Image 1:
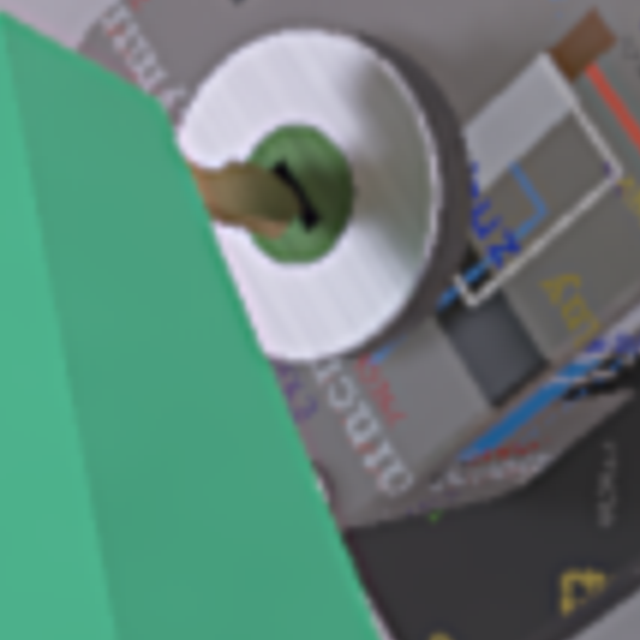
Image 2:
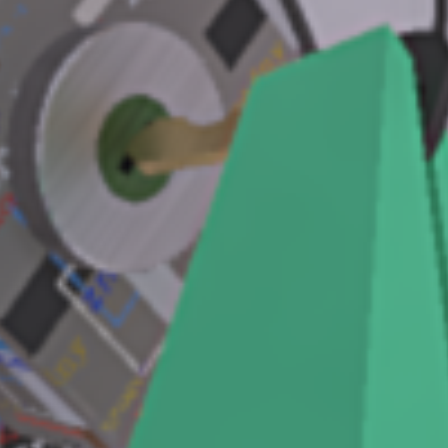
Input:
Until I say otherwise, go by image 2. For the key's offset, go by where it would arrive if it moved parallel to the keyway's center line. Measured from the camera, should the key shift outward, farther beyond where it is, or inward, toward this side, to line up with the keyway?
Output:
Outward

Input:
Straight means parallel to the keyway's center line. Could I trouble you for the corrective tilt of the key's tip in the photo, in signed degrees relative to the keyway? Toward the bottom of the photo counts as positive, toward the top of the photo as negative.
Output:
-11°

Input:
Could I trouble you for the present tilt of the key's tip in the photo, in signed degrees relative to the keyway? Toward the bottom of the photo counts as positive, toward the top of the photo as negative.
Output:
+11°

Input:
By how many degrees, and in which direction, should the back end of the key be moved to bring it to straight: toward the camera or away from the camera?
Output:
9°, toward the camera
